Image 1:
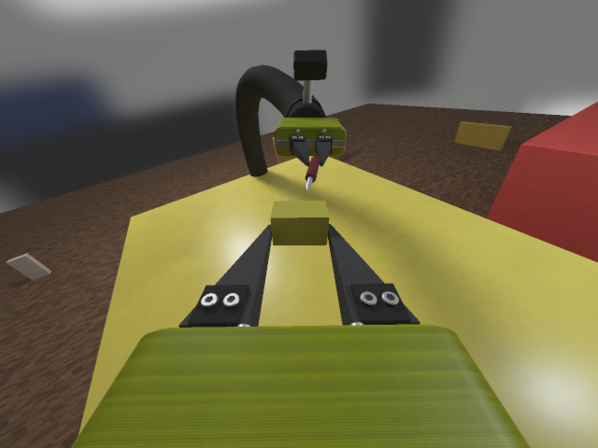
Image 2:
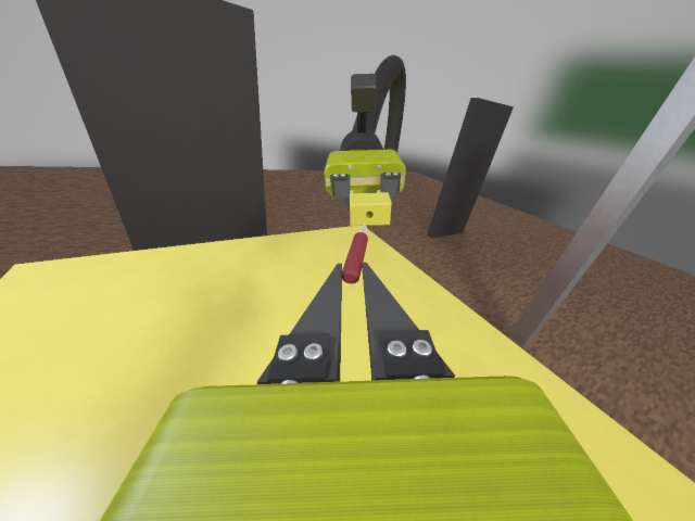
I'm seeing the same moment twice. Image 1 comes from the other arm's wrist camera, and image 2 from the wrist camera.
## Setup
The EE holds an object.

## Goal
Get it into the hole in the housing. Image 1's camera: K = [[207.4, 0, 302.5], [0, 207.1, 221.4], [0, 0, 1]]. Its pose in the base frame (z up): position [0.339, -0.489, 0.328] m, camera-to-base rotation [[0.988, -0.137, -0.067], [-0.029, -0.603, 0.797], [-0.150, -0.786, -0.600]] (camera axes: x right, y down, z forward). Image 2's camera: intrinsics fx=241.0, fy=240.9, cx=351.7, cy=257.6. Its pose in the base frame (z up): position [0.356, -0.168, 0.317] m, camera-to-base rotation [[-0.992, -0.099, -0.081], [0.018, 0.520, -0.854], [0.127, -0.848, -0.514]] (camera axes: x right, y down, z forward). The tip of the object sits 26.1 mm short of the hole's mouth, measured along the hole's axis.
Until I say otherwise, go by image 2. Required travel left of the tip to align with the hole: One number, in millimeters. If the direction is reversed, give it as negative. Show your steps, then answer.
Tip at (364, 224), hole at (369, 214)
Gap along the axis ≈ 26.1 mm
Pushed straight in, it lands at (363, 209)
Its miss has a component of 5.2 px left
Scale that way ≈ 1.17 px/mm
Offset = 5.2 / 1.17 = 4.4 mm
Answer: -4.4
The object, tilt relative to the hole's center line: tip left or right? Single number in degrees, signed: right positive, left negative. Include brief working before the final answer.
Tip at (364, 224)
50 mm back along its center line: (355, 257)
If it were straight, that would be at (369, 264)
The difference has a component of 12.6 px left
At about 1.68 px/mm, that's 12.6 / 1.68 = 7.5 mm
Its back end leans asin(7.5 / 50) = 9° that way, so its tip points right
Answer: 9
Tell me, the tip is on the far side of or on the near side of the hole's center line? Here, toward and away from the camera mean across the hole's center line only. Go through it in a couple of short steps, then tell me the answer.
Image 2: tip at (364, 224), hole at (369, 214)
Image 1: tip at (307, 191), hole at (301, 212)
Let g be the gap along the axis, d the offset away from image 2's camera, and s the offset to the right in image 2
s ≈ -4.5 mm
In image 2 it looks 6.4 mm out along the axis: 0.45 g + 0.89 d + 0.02 s = 6.4
In image 1 it looks 17.3 mm out along the axis: 0.49 g - 0.86 d + 0.11 s = 17.3
Solving: g = 26.0 mm, d = -5.9 mm
Answer: Near side
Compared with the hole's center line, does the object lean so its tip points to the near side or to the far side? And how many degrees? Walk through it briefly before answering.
Tip at (364, 224)
50 mm back along its center line: (355, 257)
If it were straight, that would be at (369, 264)
The difference has a component of 7.0 px to the near side
At about 1.34 px/mm, that's 7.0 / 1.34 = 5.2 mm
Its back end leans asin(5.2 / 50) = 6° that way, so its tip points to the far side
Answer: 6° to the far side
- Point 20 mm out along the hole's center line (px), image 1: (300, 200)
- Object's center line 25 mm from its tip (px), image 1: (310, 178)
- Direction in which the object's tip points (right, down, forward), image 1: [-0.15, 0.60, -0.79]
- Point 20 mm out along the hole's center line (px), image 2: (371, 226)
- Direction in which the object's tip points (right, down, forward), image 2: [0.16, -0.52, 0.84]
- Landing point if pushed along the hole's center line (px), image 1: (308, 206)
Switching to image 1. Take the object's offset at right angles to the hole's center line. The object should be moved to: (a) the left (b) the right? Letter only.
a
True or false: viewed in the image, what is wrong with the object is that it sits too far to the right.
True
